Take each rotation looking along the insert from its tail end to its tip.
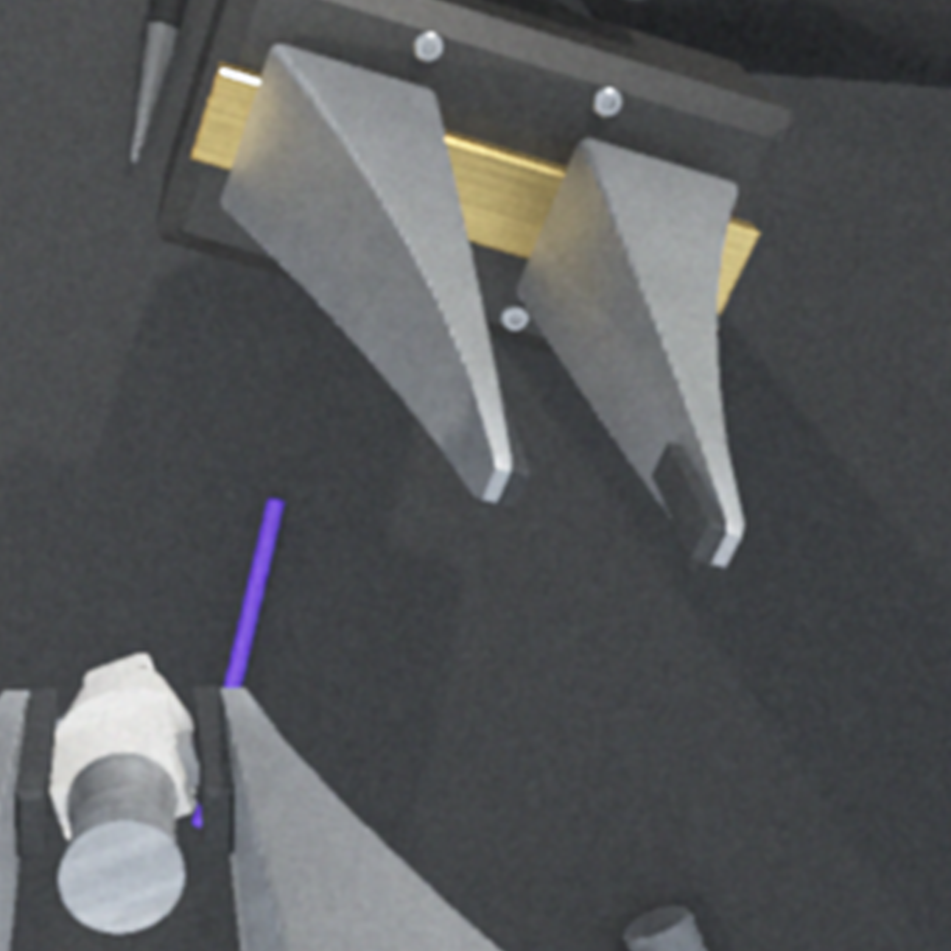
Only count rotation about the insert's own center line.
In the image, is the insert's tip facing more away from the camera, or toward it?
away
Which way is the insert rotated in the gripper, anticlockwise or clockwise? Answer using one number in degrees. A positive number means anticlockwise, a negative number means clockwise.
20
